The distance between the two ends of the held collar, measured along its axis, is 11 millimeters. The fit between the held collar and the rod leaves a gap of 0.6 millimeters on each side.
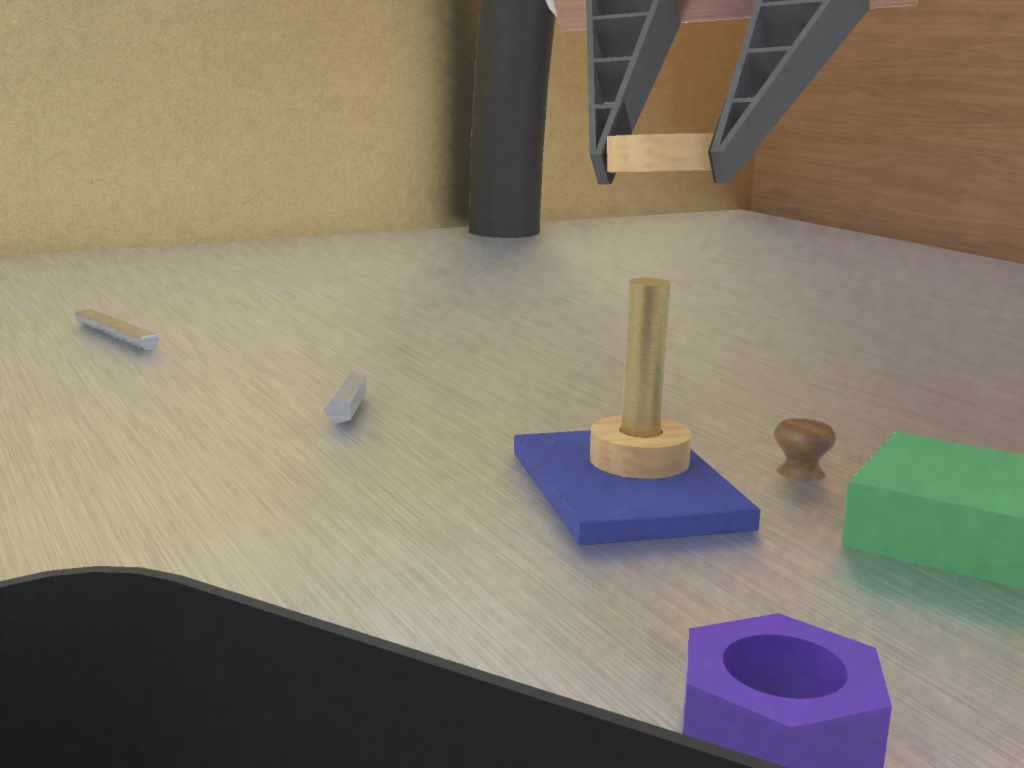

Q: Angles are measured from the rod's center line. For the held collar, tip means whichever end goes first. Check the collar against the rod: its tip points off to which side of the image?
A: Right
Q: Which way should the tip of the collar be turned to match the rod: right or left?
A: Left
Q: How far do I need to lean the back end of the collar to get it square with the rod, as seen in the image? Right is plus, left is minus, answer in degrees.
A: 3°
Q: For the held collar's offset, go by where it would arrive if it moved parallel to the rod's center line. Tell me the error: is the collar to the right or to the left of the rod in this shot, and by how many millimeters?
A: To the right, 1.4 millimeters
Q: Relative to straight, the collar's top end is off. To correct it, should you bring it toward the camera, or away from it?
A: toward
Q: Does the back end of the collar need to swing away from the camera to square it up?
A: No
